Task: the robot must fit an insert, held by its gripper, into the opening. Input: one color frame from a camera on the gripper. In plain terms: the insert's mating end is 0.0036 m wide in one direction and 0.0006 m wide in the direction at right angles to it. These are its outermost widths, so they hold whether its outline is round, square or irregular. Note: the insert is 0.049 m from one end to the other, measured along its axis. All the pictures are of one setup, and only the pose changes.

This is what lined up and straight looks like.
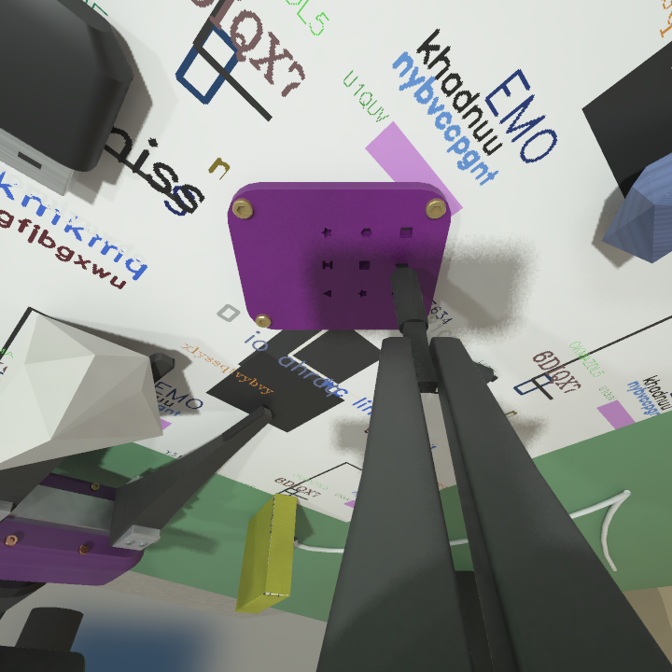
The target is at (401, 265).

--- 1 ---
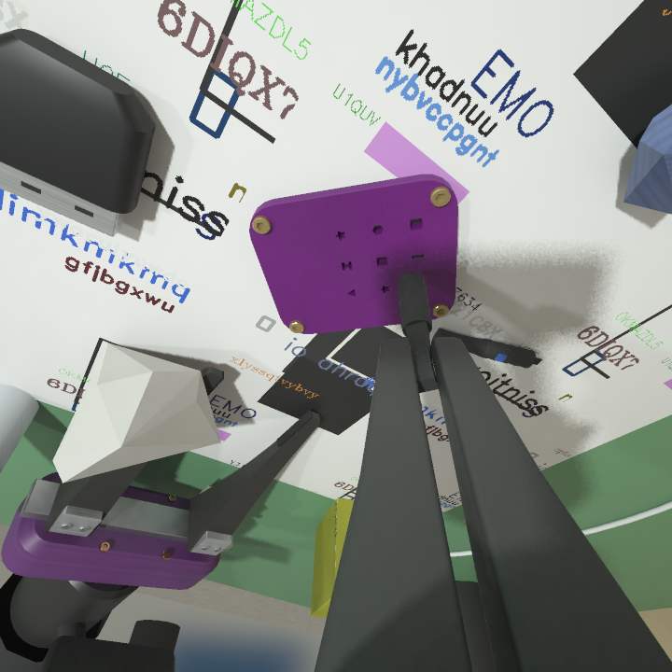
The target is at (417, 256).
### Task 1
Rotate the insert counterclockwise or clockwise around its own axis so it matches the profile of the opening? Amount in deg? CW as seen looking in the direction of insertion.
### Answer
Clockwise, 13°
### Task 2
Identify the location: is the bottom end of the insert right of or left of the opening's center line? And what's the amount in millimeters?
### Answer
Left, 3.6 mm
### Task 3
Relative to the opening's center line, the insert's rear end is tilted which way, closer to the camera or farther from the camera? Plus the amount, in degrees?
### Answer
Closer, 2°
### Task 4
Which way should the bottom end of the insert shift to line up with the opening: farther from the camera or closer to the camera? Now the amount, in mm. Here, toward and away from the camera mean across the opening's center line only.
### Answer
Closer, 1.1 mm
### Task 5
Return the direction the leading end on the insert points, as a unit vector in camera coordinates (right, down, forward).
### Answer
[0.06, -0.67, 0.74]

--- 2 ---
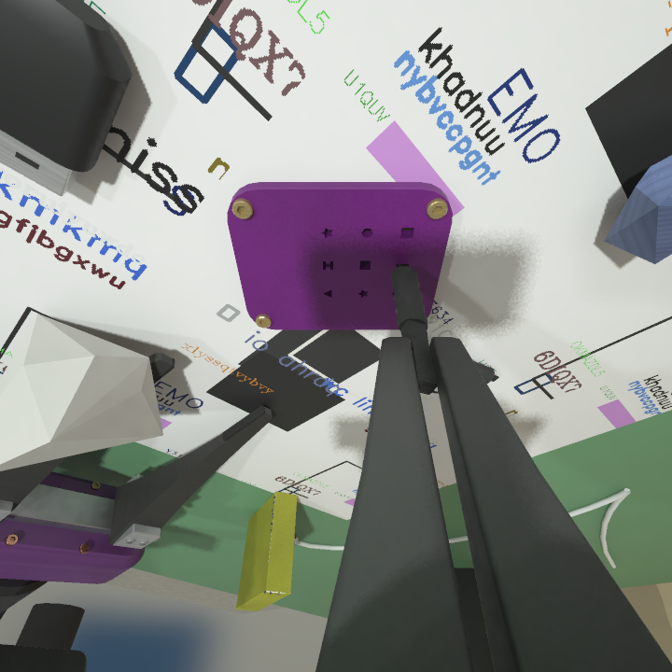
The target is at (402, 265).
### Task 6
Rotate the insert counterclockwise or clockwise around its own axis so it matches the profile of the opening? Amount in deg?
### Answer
Counterclockwise, 20°
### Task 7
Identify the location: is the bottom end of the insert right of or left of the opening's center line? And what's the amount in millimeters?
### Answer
0.0 mm
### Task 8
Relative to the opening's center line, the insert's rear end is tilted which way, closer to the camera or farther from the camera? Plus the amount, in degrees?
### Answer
0°
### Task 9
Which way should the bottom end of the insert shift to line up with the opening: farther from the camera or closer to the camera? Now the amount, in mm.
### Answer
0.0 mm
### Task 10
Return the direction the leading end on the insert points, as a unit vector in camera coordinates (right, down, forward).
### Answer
[0.01, -0.73, 0.69]

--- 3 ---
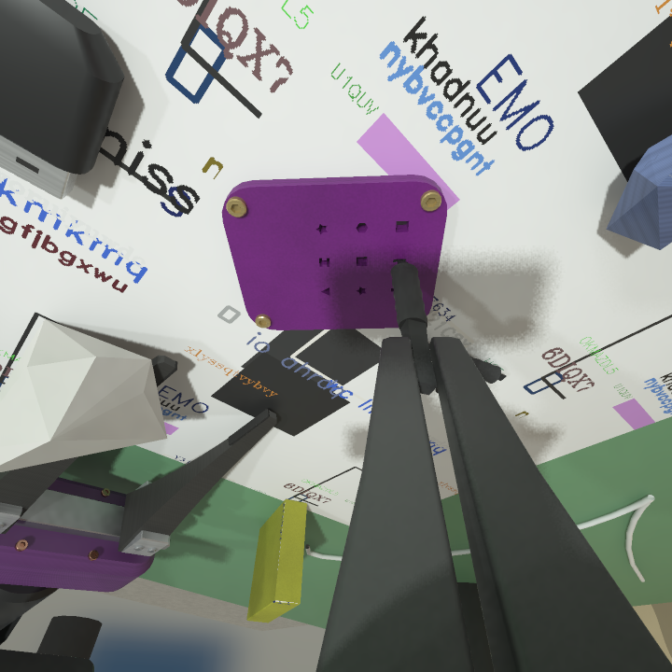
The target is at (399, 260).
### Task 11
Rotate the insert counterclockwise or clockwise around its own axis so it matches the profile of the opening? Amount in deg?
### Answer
Counterclockwise, 21°
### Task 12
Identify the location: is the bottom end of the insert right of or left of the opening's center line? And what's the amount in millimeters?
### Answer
Right, 0.9 mm
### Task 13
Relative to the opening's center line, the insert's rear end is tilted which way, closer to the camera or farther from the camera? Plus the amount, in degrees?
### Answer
Farther, 5°
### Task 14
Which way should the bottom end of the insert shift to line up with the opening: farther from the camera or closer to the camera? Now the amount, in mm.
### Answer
Closer, 0.4 mm
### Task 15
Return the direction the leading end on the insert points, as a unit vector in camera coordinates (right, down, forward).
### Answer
[0.01, -0.76, 0.65]

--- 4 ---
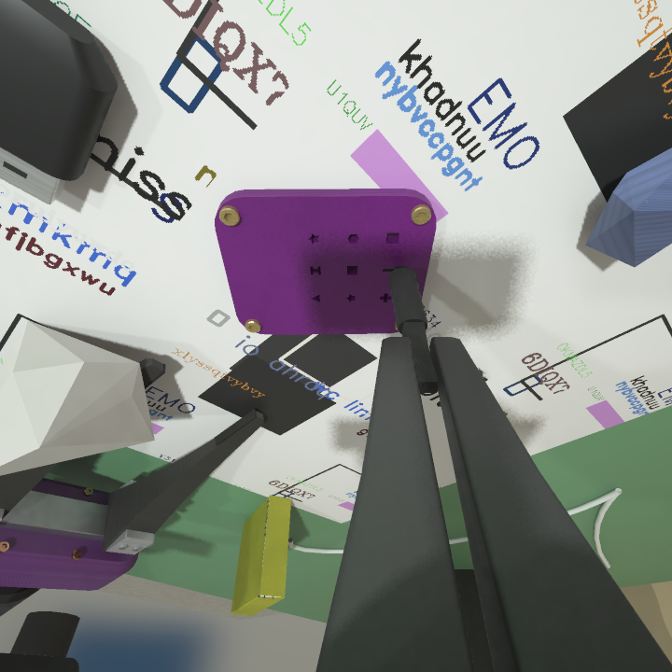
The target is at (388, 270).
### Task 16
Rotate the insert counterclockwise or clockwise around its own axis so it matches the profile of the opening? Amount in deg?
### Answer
0°
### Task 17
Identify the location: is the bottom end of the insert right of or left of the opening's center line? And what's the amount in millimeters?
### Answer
Right, 3.7 mm
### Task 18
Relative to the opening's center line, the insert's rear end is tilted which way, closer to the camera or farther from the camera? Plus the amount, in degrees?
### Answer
0°
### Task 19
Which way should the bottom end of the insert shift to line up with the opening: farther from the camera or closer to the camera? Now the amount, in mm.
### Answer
Farther, 0.9 mm
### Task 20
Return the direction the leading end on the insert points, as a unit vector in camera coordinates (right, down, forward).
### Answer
[-0.01, -0.72, 0.69]

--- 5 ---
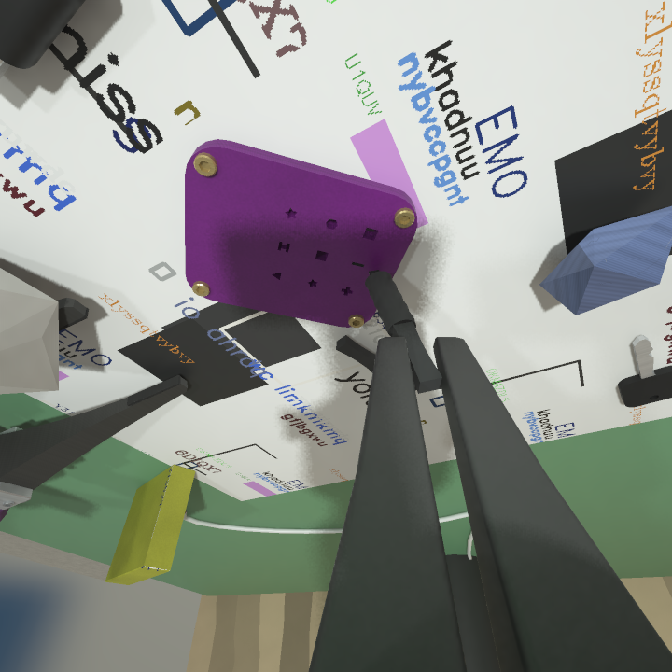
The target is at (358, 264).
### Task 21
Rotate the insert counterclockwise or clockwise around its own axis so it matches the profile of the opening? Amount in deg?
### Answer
Clockwise, 19°
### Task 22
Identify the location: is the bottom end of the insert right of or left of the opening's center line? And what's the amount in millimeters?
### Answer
Right, 4.9 mm
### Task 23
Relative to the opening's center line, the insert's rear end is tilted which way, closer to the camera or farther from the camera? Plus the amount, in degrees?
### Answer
Closer, 3°
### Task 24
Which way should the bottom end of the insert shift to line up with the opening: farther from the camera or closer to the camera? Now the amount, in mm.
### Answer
Closer, 2.7 mm
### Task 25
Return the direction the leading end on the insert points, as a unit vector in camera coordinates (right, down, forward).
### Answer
[-0.22, -0.68, 0.70]

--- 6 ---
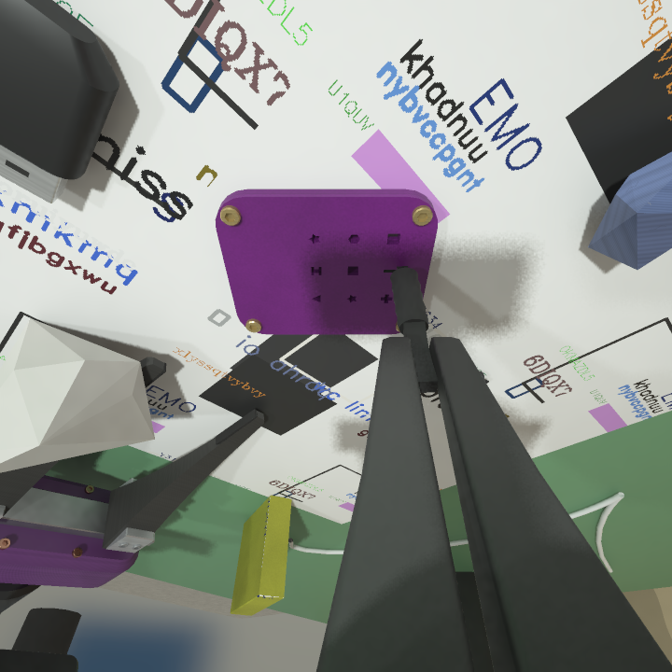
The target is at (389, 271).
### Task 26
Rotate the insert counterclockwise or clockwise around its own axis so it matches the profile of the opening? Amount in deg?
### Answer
Clockwise, 4°
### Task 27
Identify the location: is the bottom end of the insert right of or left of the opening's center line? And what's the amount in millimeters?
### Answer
Right, 4.1 mm
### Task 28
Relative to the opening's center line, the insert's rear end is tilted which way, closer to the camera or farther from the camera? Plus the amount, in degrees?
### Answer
0°
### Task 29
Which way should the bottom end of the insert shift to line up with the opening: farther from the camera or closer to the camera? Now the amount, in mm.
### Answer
Farther, 0.8 mm
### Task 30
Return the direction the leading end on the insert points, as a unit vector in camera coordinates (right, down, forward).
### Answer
[0.00, -0.72, 0.69]

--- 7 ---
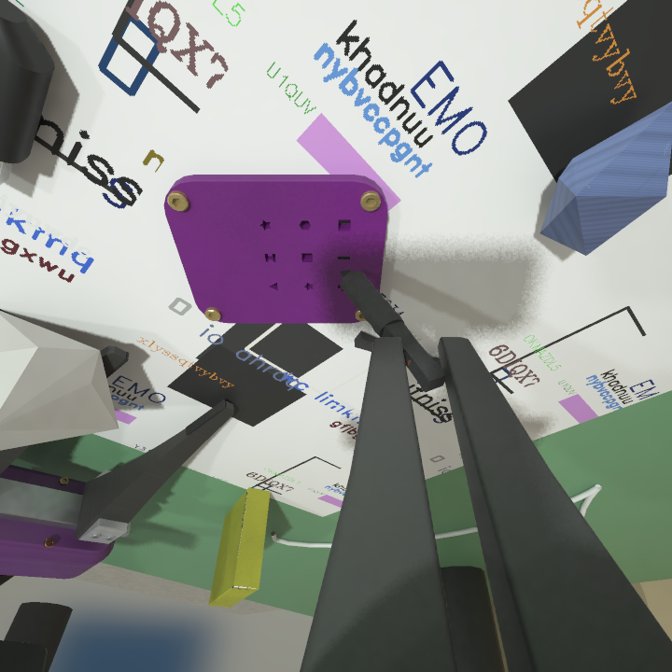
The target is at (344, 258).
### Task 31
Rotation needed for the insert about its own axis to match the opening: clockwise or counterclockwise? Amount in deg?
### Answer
Counterclockwise, 7°
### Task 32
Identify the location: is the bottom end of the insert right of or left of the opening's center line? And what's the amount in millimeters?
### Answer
0.0 mm
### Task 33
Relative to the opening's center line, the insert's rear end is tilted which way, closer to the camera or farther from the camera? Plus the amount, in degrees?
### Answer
Farther, 3°
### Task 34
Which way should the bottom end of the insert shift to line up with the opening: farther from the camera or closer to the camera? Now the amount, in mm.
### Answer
Closer, 0.1 mm
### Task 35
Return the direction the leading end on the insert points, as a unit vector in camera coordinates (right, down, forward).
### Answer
[-0.45, -0.66, 0.60]
